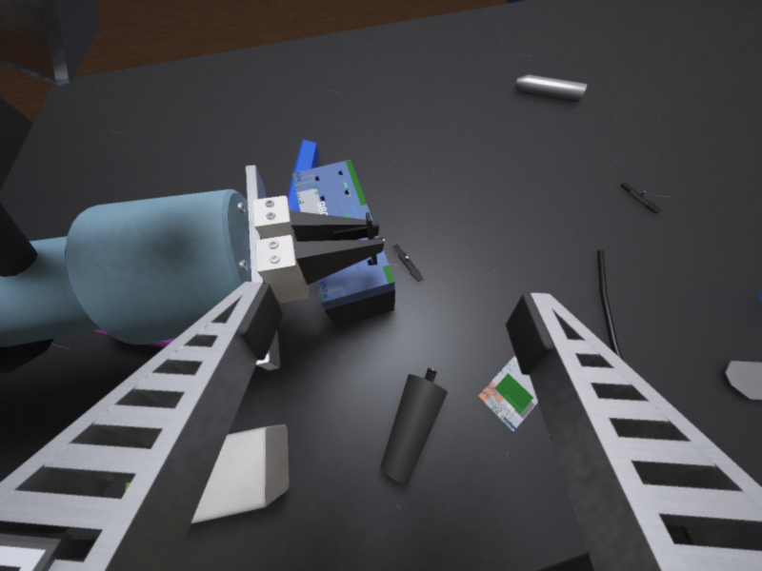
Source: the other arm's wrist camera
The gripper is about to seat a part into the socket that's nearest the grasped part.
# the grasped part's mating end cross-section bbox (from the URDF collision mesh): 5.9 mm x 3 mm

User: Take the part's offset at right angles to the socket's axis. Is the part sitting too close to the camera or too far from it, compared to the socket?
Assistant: Too close
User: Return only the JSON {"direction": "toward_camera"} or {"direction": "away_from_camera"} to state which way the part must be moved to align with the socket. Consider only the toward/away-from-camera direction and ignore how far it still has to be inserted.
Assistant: {"direction": "away_from_camera"}
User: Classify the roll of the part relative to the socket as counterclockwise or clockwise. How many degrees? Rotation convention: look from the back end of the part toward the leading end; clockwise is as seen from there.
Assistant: Unclear from this view: probably between 10° clockwise and 25° counterclockwise. A closer look or another angle would help.
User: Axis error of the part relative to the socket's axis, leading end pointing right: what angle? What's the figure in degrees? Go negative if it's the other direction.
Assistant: 1
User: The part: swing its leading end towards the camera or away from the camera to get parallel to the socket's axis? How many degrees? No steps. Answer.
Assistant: 0°
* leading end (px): x=374, y=262
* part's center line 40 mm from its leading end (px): x=369, y=224
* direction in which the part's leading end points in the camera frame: [0.04, 0.43, 0.90]
